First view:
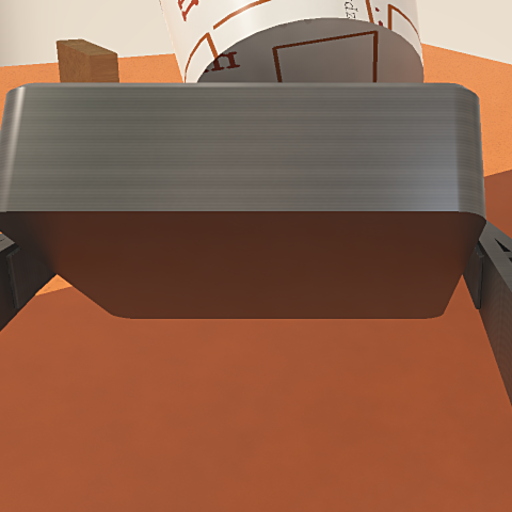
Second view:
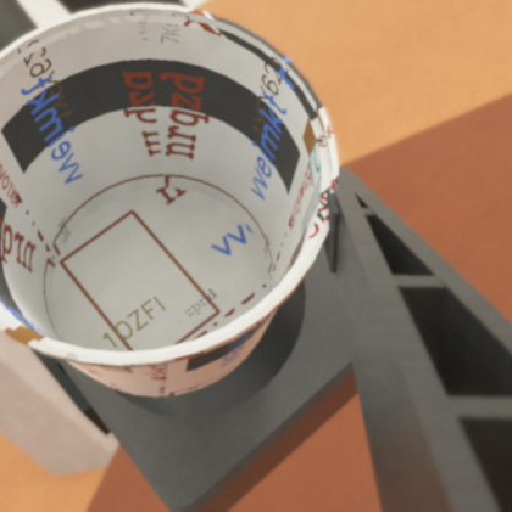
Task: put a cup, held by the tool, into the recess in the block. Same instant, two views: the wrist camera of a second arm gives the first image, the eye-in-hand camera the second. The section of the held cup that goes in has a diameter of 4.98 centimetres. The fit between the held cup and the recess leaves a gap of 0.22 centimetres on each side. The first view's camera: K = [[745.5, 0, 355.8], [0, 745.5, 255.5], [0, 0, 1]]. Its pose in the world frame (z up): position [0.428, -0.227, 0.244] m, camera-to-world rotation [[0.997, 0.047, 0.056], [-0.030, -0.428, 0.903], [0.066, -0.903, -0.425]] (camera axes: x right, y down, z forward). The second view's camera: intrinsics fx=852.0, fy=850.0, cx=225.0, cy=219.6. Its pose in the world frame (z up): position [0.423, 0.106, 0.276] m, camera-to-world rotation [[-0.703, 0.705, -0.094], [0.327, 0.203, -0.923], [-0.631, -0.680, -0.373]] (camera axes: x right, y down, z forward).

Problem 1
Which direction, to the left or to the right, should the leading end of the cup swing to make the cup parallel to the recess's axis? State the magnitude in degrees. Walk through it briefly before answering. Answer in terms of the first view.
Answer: Leading end at (310, 98)
20 mm back along its center line: (295, 25)
If it were straight, that would be at (311, 19)
The difference has a component of 16.2 px to the left
At about 4.49 px/mm, that's 16.2 / 4.49 = 3.6 mm
Its rear end leans asin(3.6 / 20) = 10° that way, so its leading end points to the right
Answer: 10 degrees left
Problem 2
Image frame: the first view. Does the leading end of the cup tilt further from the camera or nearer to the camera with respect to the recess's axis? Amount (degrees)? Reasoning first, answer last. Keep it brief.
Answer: Leading end at (310, 98)
20 mm back along its center line: (295, 25)
If it were straight, that would be at (311, 19)
The difference has a component of 5.3 px further from the camera
At about 2.71 px/mm, that's 5.3 / 2.71 = 2.0 mm
Its rear end leans asin(2.0 / 20) = 6° that way, so its leading end points nearer to the camera
Answer: 6 degrees nearer
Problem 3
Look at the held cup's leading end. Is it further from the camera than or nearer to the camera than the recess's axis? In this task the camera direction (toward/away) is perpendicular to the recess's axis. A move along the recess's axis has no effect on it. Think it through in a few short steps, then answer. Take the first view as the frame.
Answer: The first view: leading end at (310, 98), recess at (296, 167)
The second view: leading end at (161, 285), recess at (191, 301)
Let g be the gap along the axis, d the offset away from the first view's camera, and s the offset to the right in the first view
s ≈ 2.5 mm
In the first view it looks 14.8 mm out along the axis: 0.91 g - 0.42 d = 14.8
In the second view it looks 7.2 mm out along the axis: 0.38 g - 0.92 d - 0.07 s = 7.2
Solving: g = 15.5 mm, d = -1.6 mm
Answer: Nearer
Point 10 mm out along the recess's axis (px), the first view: (297, 124)
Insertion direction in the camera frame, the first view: [0.00, 0.95, -0.31]
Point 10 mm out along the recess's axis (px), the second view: (180, 289)
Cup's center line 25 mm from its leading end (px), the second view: (149, 238)
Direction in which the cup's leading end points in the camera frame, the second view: [0.02, 0.43, 0.90]
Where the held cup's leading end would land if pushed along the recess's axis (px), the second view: (179, 305)
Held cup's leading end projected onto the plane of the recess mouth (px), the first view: (308, 165)
